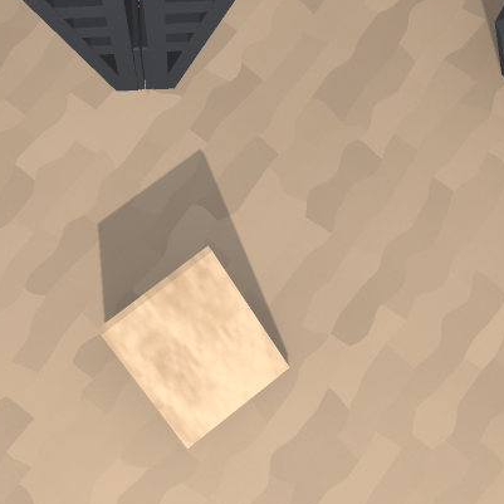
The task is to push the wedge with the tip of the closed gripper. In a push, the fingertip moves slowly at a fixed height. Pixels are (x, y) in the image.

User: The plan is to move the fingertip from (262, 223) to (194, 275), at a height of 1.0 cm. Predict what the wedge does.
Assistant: It slides, and turns counterclockwise by about 25° (seen from above).

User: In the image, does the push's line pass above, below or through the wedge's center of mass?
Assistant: Above it

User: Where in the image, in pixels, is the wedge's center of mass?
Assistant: (186, 337)

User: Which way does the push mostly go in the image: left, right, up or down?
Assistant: left
